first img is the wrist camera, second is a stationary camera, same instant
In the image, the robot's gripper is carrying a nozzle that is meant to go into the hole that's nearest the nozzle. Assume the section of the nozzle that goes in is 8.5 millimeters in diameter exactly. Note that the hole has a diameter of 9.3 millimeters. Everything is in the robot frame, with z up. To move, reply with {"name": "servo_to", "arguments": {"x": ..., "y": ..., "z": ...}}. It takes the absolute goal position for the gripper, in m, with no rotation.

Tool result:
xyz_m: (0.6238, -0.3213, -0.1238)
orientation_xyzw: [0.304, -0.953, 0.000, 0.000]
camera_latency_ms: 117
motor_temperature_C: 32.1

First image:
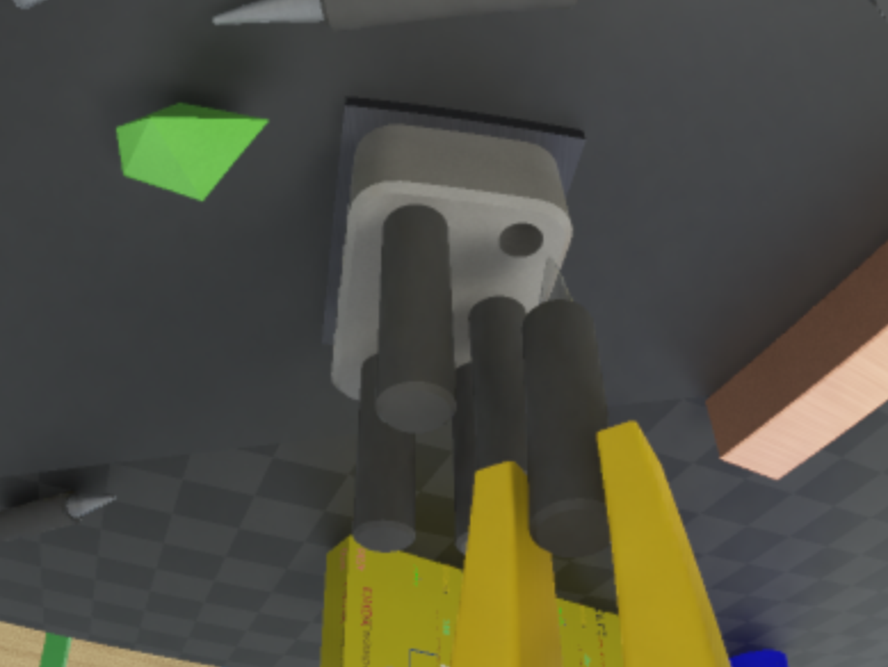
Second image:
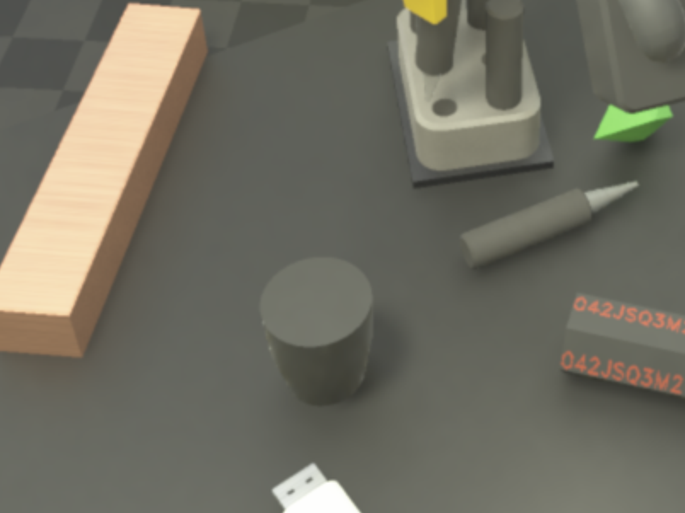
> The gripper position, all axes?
(0.6238, -0.3213, -0.1238)

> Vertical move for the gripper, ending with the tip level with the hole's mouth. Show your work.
Now at (0.6238, -0.3213, -0.1238)
Move by (0.0000, 0.0000, -0.0044)
x: 0.6238 + 0.0000 = 0.6238
y: -0.3213 + 0.0000 = -0.3213
z: -0.1238 - 0.0044 = -0.1282
So: {"name": "servo_to", "arguments": {"x": 0.6238, "y": -0.3213, "z": -0.1282}}

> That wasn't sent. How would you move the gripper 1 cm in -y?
{"name": "servo_to", "arguments": {"x": 0.6238, "y": -0.3313, "z": -0.1238}}
